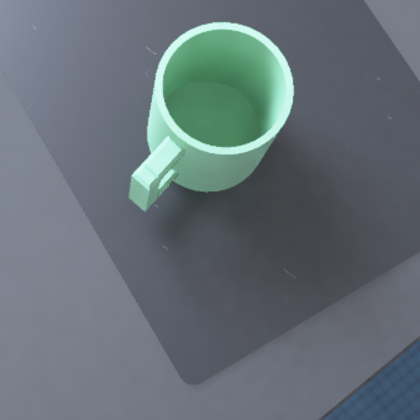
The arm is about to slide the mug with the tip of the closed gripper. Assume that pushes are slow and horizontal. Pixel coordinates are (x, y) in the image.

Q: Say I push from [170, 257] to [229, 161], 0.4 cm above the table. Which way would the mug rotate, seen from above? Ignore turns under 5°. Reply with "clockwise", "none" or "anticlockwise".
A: anticlockwise
